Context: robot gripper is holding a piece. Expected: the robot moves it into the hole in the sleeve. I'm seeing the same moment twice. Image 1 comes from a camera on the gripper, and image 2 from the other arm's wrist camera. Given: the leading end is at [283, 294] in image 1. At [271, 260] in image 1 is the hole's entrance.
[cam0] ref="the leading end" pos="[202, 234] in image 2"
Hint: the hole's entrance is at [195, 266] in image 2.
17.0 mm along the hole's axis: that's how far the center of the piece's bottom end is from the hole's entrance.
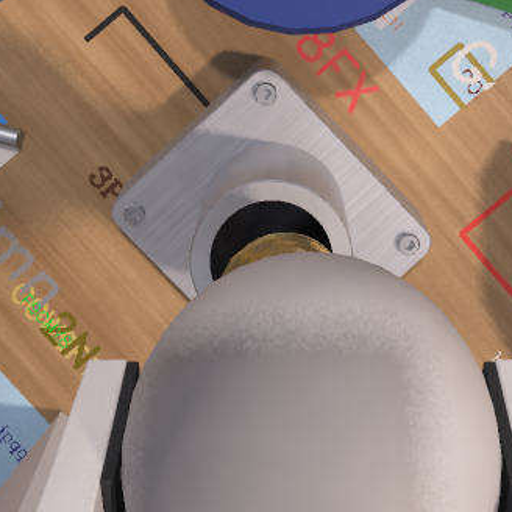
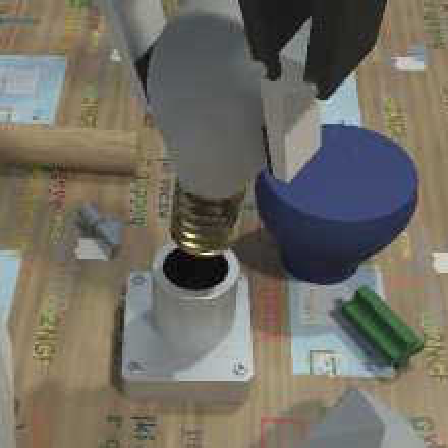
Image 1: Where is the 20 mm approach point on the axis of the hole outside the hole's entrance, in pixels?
[270, 302]

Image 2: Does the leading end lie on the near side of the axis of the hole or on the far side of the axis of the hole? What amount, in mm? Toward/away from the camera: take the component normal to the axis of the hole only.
1.5 mm to the near side

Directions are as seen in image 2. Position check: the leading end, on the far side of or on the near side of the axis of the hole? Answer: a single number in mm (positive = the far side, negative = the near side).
-1.5

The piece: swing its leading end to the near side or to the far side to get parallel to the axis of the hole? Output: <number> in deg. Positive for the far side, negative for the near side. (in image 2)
1

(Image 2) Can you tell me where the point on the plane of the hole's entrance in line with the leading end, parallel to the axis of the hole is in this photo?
[200, 269]

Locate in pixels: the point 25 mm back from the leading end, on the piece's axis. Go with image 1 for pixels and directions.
[293, 348]

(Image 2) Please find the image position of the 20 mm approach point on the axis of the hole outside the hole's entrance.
[197, 225]

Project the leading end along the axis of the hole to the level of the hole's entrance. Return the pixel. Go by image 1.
[282, 260]

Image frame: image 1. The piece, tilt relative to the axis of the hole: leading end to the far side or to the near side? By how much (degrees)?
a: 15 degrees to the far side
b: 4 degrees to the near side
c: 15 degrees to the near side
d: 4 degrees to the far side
d

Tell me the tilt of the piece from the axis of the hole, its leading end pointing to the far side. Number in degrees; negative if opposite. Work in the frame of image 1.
4
